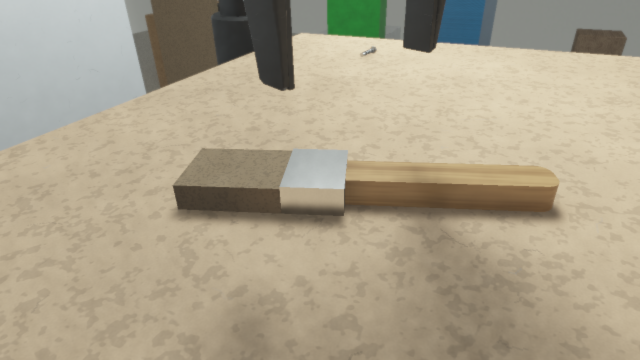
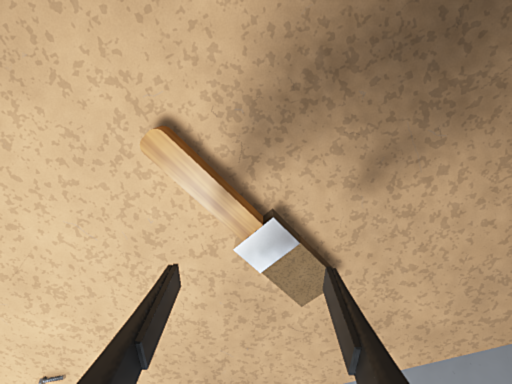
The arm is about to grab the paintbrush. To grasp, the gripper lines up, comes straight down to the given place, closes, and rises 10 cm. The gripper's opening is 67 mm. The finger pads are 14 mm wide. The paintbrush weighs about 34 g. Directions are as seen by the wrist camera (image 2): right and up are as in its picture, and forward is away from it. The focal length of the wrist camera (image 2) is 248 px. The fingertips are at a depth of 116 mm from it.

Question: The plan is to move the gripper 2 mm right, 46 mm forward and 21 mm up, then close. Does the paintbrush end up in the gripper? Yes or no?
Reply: Yes

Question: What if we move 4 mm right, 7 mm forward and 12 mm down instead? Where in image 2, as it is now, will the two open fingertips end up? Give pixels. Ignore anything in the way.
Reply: [192, 293] and [327, 296]

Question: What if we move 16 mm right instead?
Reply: [213, 274] and [357, 278]

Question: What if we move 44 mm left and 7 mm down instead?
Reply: [87, 289] and [229, 292]

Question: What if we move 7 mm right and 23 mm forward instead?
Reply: [204, 260] and [324, 263]
